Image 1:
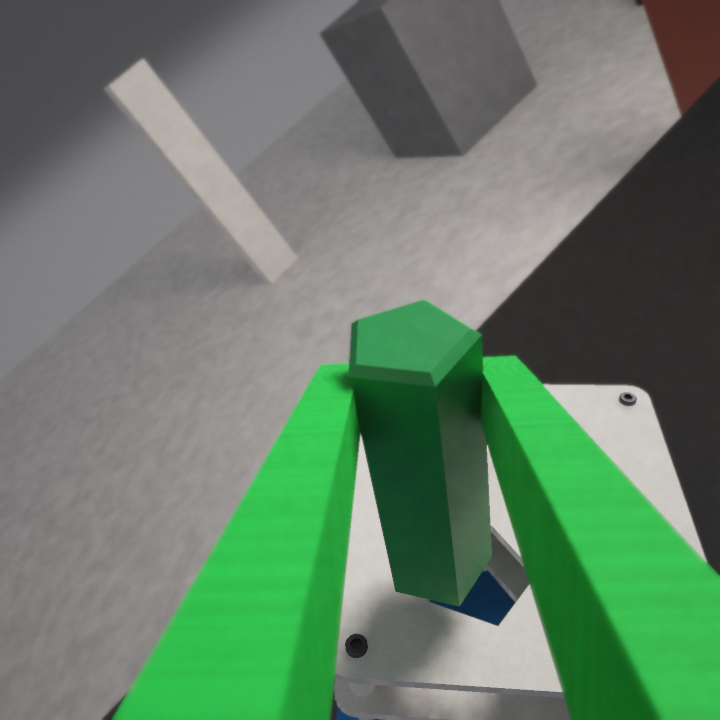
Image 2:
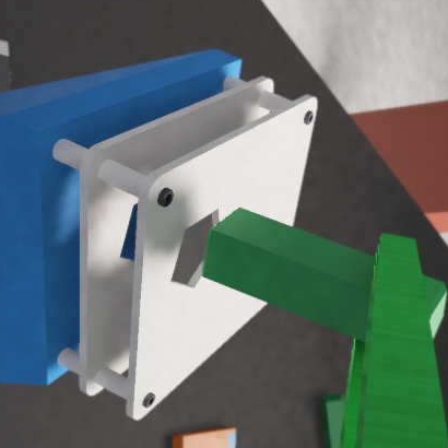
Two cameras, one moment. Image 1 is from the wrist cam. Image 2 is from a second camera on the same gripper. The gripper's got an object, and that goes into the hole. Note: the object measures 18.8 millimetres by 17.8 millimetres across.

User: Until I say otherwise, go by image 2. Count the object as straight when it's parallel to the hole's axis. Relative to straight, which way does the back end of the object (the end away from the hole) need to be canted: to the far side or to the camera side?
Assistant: Far side
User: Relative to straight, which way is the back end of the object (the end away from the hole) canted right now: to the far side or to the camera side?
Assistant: Camera side
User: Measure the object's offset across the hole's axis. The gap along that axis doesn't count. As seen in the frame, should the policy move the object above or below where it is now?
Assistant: Below
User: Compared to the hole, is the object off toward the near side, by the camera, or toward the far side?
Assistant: Toward the near side, 7.4 mm.
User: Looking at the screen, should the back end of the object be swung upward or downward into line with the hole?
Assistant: downward
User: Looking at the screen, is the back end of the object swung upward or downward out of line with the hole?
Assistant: upward
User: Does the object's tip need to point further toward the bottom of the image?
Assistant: No
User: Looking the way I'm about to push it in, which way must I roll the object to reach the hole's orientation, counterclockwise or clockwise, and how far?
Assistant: Clockwise, 5°.
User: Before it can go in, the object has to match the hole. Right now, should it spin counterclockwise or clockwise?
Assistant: clockwise
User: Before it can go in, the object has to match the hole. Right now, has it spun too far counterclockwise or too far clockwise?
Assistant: counterclockwise
